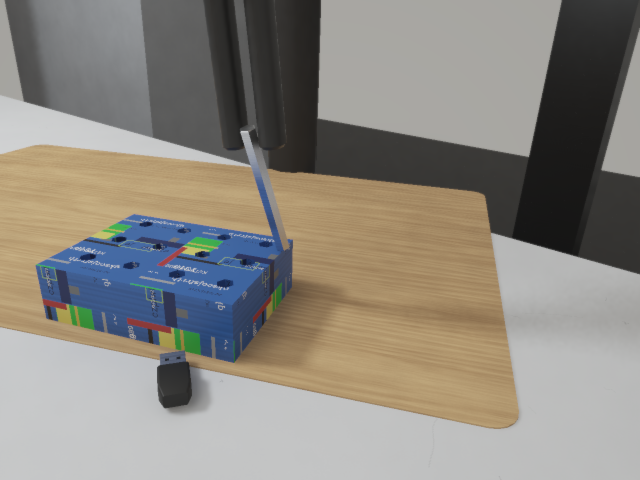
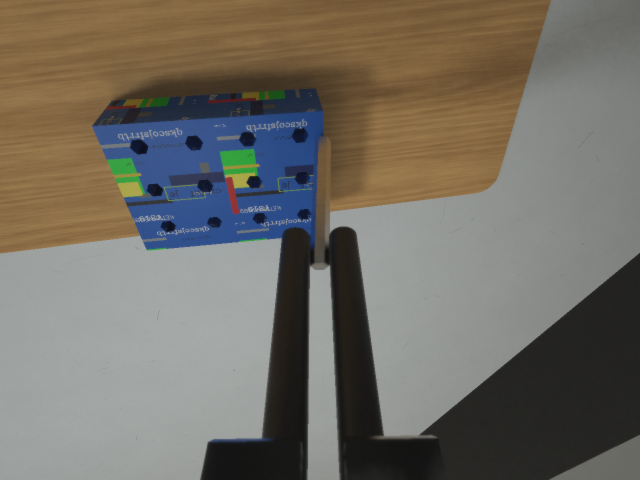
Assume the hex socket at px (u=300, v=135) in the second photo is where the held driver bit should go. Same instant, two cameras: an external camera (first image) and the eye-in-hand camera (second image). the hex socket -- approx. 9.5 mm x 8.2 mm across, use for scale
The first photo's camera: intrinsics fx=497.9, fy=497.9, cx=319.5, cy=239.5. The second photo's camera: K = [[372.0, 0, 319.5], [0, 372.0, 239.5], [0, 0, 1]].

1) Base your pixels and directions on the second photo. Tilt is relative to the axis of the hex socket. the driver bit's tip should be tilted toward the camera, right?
no
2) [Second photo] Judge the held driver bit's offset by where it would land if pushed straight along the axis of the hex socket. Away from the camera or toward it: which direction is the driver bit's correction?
Toward the camera.
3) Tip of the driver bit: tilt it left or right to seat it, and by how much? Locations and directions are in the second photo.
Left by 11°
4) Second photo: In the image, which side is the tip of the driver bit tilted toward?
Right
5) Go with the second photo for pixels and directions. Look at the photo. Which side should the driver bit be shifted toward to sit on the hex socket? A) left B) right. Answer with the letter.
A
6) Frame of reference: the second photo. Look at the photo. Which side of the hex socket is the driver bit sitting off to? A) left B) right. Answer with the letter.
B
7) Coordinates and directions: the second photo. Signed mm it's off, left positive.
-11.3 mm
